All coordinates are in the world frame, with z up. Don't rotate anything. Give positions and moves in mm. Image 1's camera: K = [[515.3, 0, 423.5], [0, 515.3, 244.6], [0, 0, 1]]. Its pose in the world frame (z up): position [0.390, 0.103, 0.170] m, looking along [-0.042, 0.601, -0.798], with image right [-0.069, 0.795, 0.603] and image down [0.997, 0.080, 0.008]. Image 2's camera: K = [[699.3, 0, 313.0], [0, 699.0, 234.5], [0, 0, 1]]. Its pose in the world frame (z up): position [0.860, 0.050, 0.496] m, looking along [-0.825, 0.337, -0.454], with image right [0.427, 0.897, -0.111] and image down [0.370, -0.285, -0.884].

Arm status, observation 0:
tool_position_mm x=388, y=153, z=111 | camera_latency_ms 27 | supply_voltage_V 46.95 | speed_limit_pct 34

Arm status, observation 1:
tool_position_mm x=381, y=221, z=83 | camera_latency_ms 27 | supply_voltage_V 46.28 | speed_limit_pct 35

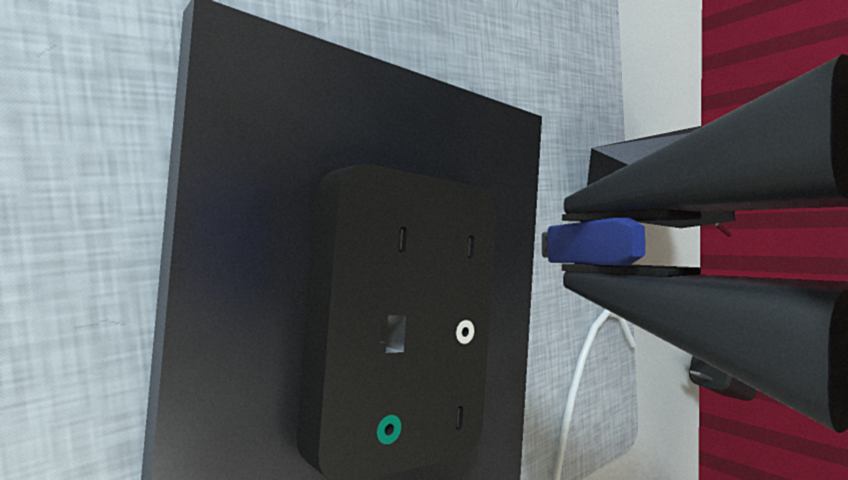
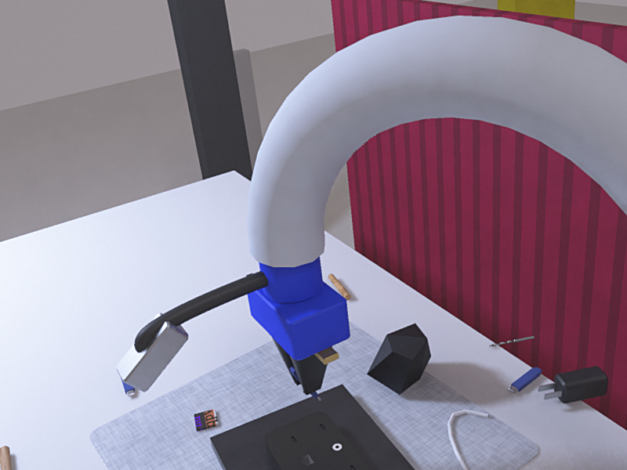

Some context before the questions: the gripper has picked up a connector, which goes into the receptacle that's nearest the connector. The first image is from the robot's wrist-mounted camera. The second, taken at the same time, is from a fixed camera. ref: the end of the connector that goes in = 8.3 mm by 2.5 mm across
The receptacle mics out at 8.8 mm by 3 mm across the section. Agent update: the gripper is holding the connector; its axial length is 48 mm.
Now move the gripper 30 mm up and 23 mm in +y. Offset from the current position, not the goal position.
x=0, y=23, z=30

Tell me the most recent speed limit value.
35%
